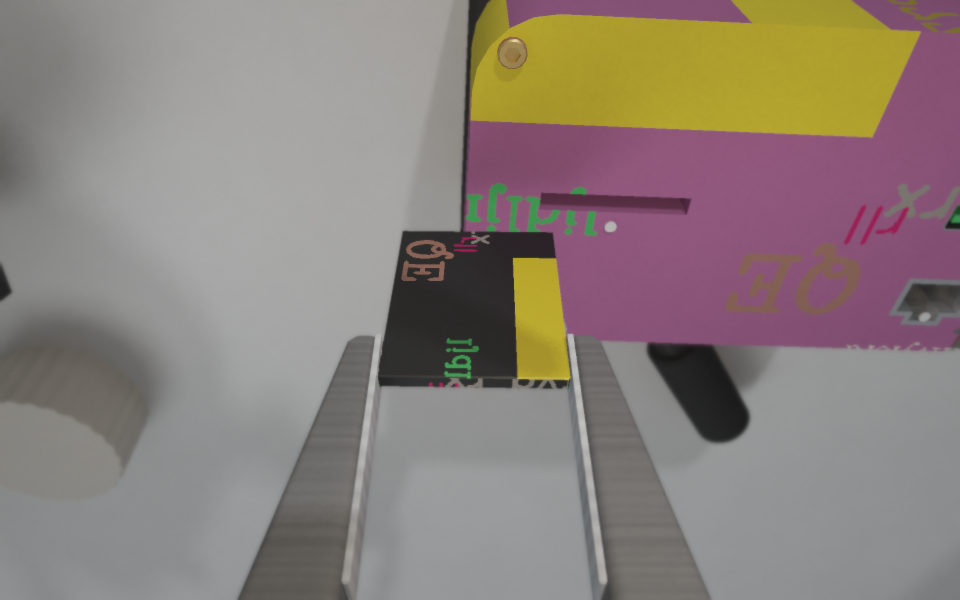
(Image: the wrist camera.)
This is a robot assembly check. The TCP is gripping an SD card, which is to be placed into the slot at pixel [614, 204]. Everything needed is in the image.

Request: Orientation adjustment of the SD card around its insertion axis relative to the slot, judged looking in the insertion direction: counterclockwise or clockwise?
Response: clockwise
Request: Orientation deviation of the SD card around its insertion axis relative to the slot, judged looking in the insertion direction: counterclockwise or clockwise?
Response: counterclockwise
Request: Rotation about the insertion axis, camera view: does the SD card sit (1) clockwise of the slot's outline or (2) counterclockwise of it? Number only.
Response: 2
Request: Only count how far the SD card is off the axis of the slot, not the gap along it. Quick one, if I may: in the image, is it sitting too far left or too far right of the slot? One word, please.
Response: left
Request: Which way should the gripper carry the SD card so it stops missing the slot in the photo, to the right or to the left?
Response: It should carry it to the right.
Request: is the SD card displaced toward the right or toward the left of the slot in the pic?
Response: toward the left
